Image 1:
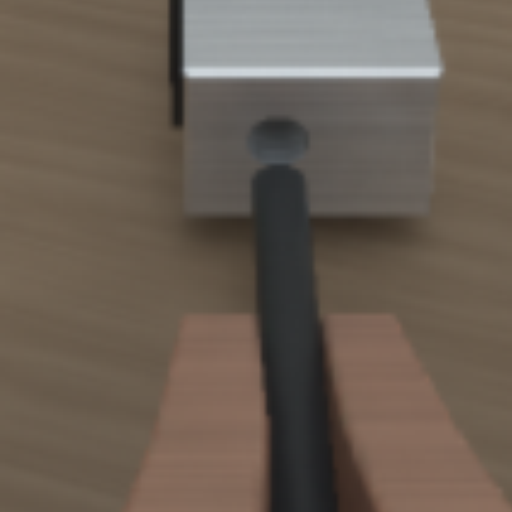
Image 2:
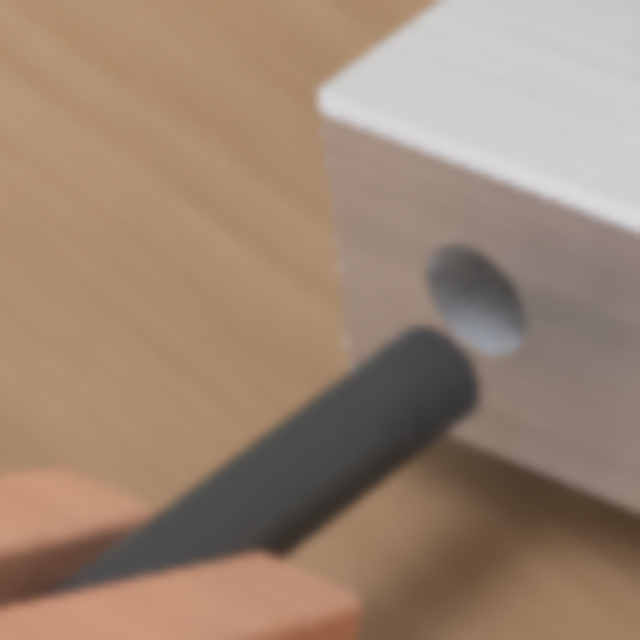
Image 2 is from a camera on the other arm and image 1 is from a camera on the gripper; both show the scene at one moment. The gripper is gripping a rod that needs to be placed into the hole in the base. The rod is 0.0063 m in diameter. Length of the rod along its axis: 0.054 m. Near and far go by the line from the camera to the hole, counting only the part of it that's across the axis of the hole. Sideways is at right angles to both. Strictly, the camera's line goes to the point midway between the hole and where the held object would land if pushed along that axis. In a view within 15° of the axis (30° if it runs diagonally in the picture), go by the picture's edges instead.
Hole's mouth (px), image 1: (278, 142)
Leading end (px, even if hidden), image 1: (278, 181)
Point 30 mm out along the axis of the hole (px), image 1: (292, 352)
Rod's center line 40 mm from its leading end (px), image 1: (300, 481)
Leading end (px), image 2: (444, 367)
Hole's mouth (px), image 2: (475, 299)
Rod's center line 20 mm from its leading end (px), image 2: (222, 535)
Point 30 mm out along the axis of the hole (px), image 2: (137, 572)
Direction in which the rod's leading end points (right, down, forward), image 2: [0.51, -0.53, 0.68]
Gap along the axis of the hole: 3.3 mm
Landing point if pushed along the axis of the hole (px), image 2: (478, 339)
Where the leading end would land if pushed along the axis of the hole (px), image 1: (277, 161)
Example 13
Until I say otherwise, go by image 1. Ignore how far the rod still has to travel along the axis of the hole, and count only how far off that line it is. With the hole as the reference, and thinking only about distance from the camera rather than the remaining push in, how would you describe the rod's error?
Further from the camera than the target
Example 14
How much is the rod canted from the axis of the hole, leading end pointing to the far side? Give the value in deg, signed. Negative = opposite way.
3
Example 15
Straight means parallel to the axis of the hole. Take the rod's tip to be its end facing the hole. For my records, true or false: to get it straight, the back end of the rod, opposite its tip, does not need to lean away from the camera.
False
